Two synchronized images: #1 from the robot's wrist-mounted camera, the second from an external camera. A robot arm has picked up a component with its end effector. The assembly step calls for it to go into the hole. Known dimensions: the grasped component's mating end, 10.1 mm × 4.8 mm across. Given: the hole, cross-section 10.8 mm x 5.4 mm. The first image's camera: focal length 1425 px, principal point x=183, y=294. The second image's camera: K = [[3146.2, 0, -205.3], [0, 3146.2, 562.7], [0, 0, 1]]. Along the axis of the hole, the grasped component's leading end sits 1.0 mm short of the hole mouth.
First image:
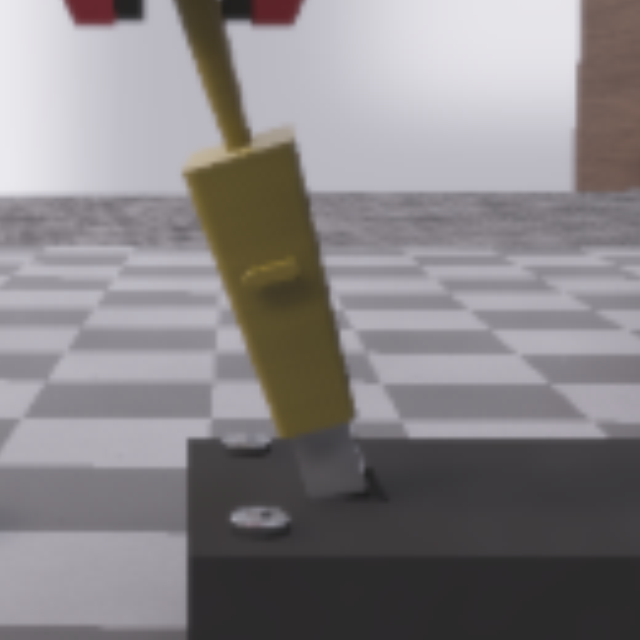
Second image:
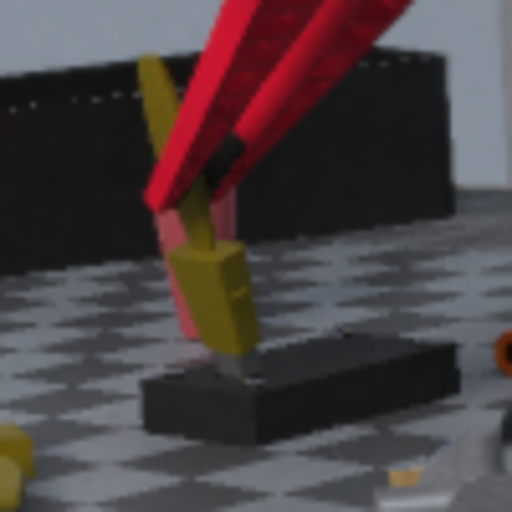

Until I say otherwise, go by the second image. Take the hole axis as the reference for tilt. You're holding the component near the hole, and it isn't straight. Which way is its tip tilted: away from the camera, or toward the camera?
away

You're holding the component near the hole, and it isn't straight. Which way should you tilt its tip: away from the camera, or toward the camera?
toward

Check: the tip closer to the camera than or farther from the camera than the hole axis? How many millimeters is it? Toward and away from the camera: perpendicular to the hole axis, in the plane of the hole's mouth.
closer, 2 mm

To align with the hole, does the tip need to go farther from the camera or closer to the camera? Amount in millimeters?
farther, 2 mm

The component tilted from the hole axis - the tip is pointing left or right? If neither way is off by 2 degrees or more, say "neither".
right

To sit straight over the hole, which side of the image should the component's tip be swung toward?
Left

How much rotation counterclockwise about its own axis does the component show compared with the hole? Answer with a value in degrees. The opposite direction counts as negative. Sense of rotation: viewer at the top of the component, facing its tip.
-4
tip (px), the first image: x=336, y=479
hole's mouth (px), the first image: x=347, y=483
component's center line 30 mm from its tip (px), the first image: x=235, y=130
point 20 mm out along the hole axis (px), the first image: x=350, y=248
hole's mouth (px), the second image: x=237, y=374
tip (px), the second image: x=240, y=372
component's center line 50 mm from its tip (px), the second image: x=177, y=156
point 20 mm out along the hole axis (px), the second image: x=230, y=281
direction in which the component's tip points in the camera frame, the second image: [0.31, 0.86, 0.40]
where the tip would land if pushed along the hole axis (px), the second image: x=240, y=376
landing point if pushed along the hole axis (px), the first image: x=336, y=490
